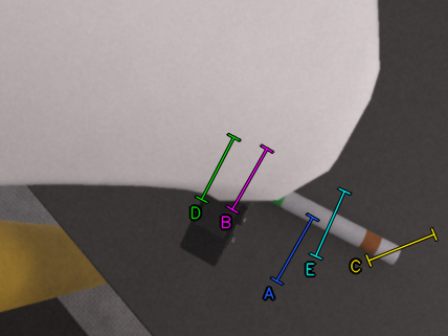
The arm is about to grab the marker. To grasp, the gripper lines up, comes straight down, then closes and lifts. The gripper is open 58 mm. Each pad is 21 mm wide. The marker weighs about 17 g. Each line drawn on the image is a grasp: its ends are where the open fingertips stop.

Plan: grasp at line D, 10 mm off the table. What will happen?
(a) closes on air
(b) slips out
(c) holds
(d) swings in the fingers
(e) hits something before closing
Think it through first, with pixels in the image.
Open fingertips: [201, 199] and [233, 137]
Way in: clear.
Between the pads: nothing. They close 9 mm to the side of it.
Answer: a
